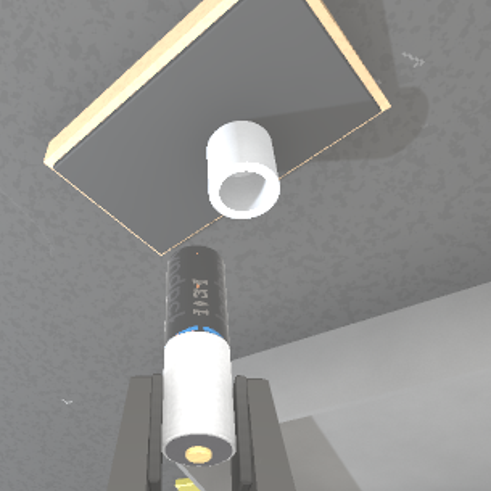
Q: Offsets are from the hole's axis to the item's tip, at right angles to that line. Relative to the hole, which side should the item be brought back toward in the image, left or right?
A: Right

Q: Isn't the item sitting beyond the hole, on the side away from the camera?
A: No

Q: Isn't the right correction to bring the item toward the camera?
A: No
